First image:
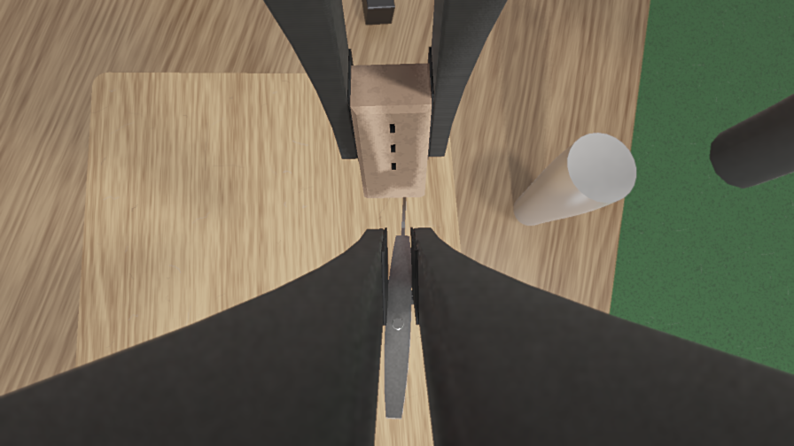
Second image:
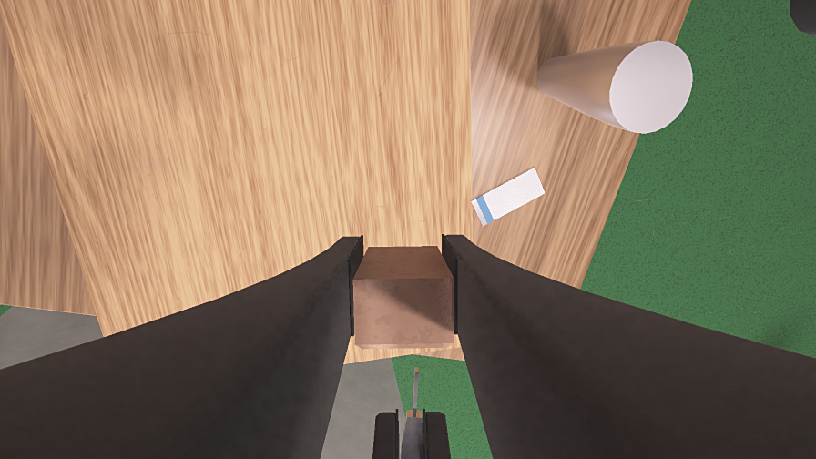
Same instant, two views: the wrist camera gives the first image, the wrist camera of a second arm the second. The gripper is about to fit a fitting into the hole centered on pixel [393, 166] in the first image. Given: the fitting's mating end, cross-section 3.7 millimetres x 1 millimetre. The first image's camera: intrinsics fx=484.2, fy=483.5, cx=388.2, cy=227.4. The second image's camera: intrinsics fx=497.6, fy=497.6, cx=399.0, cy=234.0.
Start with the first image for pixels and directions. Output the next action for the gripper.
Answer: Tilt the fitting's rear end 4° to the right, pivoting on its tip. Move the fitting 3.1 mm to the left and 3.4 mm further from the camera. Then guide it straight in.

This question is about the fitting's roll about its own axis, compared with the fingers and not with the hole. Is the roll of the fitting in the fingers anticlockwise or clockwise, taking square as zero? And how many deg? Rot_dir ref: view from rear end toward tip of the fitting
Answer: Hard to tell from this view: probably between 9° clockwise and 28° anticlockwise. A closer look or another angle would help.
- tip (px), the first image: (404, 199)
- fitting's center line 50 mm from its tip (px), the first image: (396, 374)
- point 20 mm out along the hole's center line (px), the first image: (394, 223)
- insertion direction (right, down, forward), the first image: [-0.01, -0.90, 0.43]
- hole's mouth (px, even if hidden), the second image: (404, 315)
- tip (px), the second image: (416, 369)
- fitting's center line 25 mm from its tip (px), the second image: (411, 456)
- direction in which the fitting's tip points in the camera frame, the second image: [0.05, -0.99, -0.12]
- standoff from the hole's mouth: 14.0 mm
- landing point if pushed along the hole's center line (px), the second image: (416, 319)
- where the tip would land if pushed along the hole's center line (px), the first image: (403, 160)

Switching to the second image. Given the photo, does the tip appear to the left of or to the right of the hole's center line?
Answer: right

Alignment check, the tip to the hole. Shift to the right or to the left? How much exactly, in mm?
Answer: left, 3.1 mm
